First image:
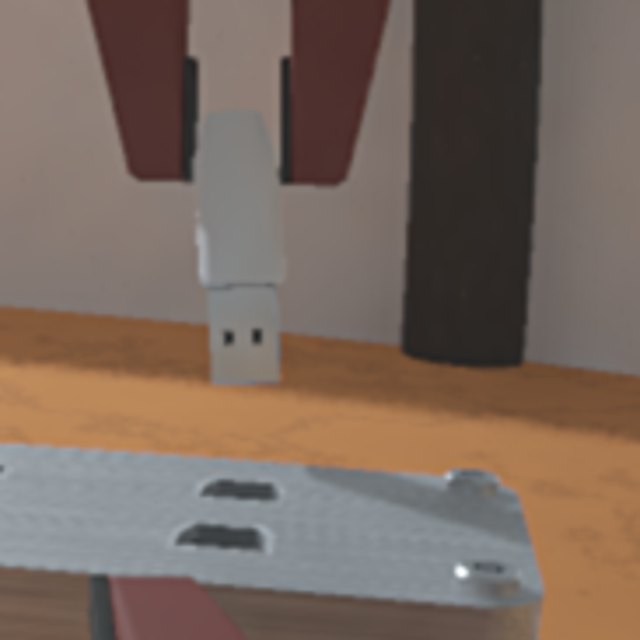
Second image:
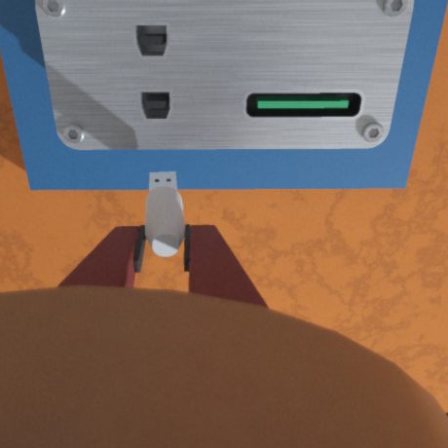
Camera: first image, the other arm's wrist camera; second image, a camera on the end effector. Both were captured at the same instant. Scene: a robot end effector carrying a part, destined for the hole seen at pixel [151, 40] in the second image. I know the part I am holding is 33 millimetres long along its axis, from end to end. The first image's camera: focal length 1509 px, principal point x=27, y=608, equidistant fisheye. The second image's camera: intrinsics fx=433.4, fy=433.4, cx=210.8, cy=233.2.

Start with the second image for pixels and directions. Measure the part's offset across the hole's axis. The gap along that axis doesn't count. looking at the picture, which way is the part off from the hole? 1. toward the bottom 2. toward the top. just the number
1
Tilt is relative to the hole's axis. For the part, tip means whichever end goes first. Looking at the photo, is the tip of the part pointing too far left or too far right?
It's pointing too far left.
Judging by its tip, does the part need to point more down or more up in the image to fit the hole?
down
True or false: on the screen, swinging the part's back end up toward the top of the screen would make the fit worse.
False
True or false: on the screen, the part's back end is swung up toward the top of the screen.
False
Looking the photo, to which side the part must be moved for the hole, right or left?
Left
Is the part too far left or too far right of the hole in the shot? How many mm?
Right, 1.9 mm
